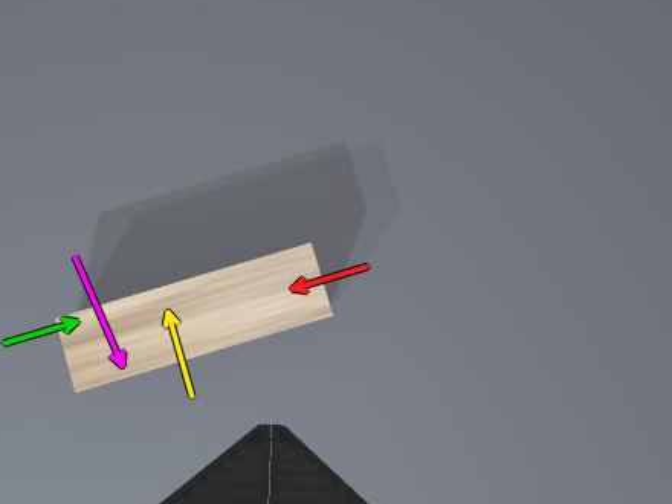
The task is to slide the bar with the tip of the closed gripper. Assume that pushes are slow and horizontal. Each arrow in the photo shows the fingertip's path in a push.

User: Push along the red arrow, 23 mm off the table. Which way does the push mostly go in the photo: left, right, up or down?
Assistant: left

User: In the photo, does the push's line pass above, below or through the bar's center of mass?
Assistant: Through it

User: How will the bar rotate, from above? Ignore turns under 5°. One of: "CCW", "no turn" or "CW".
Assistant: no turn
